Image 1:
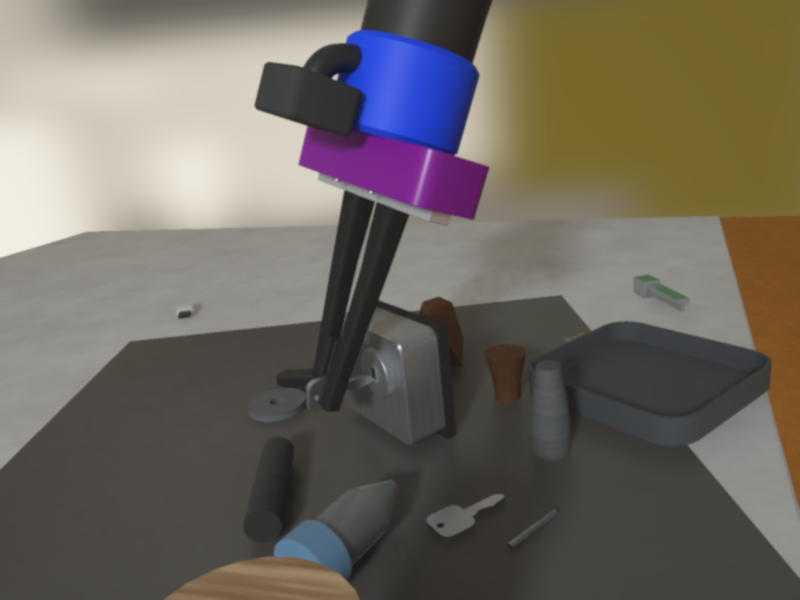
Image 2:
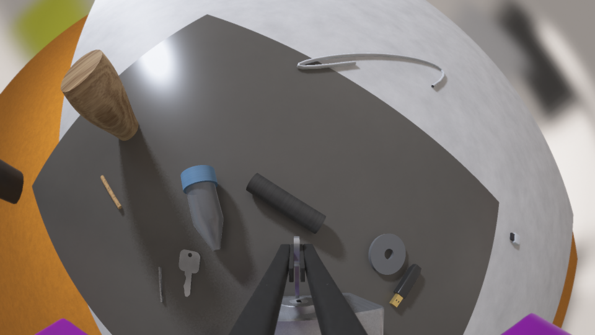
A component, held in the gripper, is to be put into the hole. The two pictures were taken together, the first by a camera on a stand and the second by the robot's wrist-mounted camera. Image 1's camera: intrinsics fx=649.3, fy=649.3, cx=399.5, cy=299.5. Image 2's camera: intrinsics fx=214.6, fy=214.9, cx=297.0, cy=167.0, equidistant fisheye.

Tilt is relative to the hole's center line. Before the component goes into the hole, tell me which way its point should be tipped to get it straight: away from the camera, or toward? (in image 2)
Toward
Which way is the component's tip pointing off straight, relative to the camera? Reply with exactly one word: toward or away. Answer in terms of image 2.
away
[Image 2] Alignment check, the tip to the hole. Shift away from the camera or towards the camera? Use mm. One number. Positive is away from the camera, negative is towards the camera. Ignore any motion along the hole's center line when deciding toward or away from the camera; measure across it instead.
-2.5
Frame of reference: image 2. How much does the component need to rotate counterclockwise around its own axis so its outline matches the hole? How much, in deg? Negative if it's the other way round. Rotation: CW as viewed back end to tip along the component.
8
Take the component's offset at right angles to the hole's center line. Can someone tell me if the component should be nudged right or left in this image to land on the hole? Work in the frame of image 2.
It should be nudged right.
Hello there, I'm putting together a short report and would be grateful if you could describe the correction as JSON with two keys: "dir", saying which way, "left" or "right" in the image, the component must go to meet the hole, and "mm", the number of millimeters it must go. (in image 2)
{"dir": "right", "mm": 1.1}
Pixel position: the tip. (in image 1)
(372, 378)
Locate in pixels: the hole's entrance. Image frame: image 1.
(373, 372)
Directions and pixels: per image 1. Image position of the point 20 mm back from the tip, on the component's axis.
(344, 387)
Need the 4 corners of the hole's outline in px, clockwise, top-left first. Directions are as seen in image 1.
(371, 366), (374, 368), (375, 379), (373, 377)
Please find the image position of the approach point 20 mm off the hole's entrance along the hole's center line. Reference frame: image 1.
(345, 383)
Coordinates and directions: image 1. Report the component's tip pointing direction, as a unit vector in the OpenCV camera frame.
[0.81, -0.19, 0.56]
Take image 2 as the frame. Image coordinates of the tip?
(297, 297)
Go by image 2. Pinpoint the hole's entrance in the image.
(298, 301)
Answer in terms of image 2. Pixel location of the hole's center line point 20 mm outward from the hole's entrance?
(298, 273)
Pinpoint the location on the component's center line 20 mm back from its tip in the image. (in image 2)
(296, 270)
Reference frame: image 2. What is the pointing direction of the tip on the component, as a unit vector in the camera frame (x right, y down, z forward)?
[0.01, 0.95, -0.30]
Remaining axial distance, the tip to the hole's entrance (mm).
2.0 mm
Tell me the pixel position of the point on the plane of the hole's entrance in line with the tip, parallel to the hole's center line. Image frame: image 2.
(297, 300)
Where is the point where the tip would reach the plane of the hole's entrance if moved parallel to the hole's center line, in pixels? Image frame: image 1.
(374, 377)
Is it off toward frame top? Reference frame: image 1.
No
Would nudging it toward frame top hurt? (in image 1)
No
